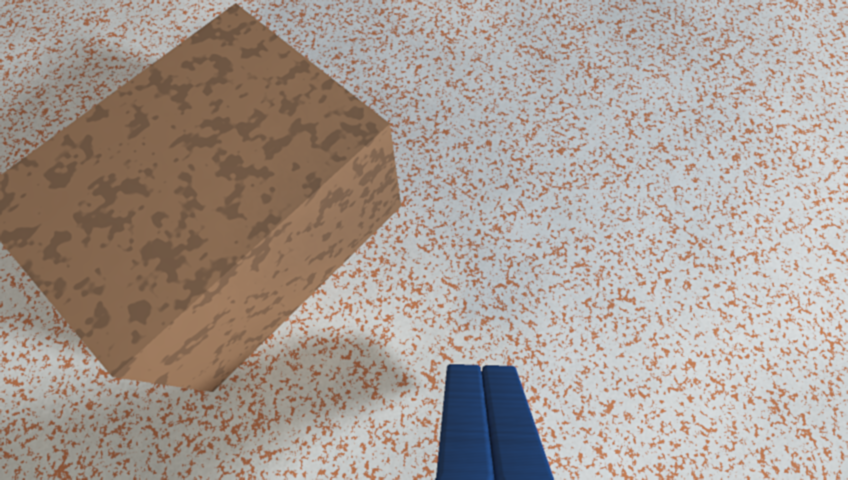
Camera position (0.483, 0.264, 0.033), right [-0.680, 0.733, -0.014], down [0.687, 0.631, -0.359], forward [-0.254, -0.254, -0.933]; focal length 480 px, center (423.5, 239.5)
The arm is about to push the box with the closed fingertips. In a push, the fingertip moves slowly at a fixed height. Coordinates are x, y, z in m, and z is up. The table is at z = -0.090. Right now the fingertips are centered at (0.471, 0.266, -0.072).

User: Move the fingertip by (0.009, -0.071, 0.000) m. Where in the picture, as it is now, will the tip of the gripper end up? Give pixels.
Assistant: (232, 209)

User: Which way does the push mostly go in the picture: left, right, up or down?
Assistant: left

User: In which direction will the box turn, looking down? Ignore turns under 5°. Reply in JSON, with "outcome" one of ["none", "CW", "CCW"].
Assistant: {"outcome": "none"}
